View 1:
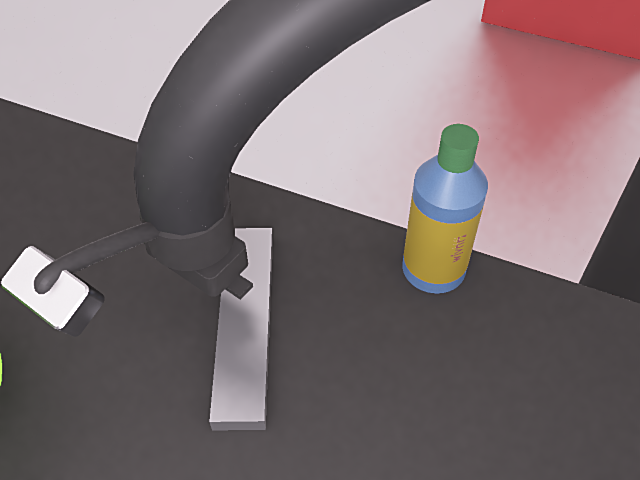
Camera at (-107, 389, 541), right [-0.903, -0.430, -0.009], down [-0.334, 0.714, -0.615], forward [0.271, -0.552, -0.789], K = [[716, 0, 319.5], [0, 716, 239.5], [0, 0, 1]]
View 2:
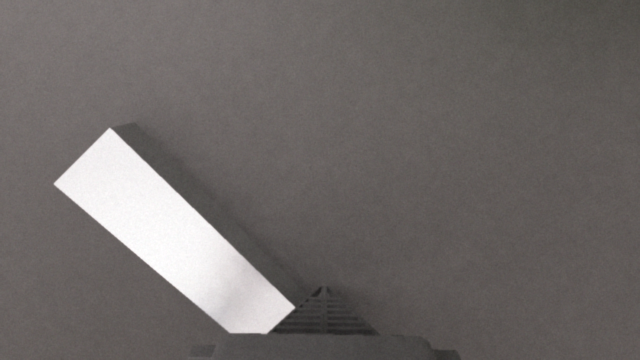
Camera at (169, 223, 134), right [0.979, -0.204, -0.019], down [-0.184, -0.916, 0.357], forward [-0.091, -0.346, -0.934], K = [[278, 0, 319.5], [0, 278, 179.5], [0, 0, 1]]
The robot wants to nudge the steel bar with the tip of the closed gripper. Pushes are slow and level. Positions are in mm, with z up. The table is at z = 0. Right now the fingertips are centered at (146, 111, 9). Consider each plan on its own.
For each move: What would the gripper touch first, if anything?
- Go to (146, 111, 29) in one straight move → Nothing
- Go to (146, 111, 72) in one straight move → Nothing
